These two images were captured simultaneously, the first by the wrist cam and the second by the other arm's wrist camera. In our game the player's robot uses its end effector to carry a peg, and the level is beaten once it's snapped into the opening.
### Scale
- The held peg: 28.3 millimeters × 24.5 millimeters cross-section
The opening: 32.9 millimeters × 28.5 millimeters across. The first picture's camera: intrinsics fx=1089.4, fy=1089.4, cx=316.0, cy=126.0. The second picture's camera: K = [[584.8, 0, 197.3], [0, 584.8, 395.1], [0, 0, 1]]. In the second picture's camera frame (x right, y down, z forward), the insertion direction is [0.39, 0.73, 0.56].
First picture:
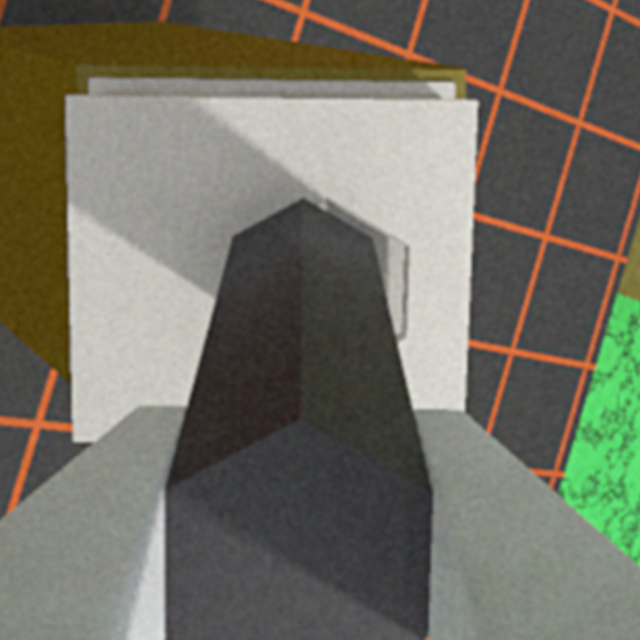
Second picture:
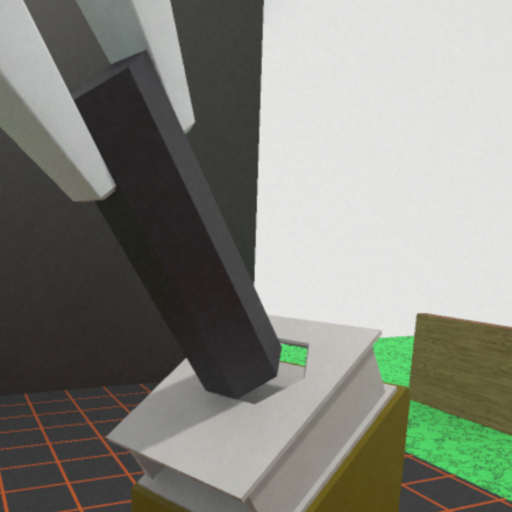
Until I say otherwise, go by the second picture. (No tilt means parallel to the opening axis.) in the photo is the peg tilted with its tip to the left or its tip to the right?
right
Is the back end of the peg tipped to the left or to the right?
left
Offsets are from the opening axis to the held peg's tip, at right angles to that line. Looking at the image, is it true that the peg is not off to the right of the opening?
Yes
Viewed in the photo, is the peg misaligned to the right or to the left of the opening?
Left
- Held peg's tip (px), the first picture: (302, 276)
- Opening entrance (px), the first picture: (324, 291)
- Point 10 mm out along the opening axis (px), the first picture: (327, 310)
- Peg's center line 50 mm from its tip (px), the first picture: (300, 387)
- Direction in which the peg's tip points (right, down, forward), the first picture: [-0.01, -0.15, 0.99]
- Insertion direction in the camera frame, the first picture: [-0.04, -0.17, 0.98]
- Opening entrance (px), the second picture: (262, 368)
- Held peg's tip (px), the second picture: (243, 369)
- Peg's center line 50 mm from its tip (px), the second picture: (174, 235)
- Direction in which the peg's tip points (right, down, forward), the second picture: [0.42, 0.71, 0.56]
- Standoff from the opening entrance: 2 mm
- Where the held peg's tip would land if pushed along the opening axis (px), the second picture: (246, 374)
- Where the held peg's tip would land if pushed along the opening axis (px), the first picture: (301, 272)
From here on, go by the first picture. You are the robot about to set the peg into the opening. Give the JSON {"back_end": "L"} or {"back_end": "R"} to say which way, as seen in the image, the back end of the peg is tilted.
{"back_end": "L"}
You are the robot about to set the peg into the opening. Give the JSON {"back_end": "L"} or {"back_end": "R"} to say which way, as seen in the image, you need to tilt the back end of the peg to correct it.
{"back_end": "R"}
